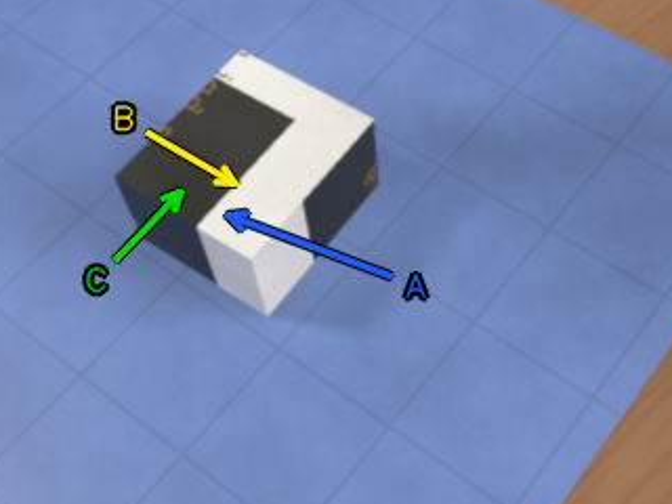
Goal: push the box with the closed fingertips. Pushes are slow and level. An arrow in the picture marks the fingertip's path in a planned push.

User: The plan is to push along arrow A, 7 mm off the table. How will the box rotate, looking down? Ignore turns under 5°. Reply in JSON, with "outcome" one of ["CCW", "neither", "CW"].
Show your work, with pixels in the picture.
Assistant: The push goes from (390, 275) to (228, 215).
In the picture, it goes mostly left.
The center of mass is at (253, 180). Projected to the push's height, it's at (258, 200).
The push's line passes below the center of mass.
Pushing left, below the center of mass, turns it clockwise.
Answer: {"outcome": "CW"}
